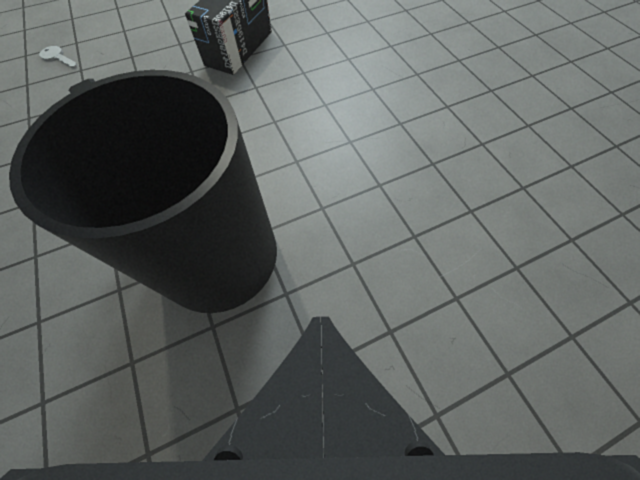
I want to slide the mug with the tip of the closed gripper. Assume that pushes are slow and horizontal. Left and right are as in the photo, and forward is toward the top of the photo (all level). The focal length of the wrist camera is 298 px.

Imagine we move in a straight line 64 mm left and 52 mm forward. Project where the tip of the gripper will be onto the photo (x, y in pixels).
(200, 225)

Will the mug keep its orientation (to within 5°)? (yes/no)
yes

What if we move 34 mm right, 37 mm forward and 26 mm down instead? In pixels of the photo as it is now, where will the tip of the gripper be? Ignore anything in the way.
(379, 270)

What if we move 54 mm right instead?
(440, 326)
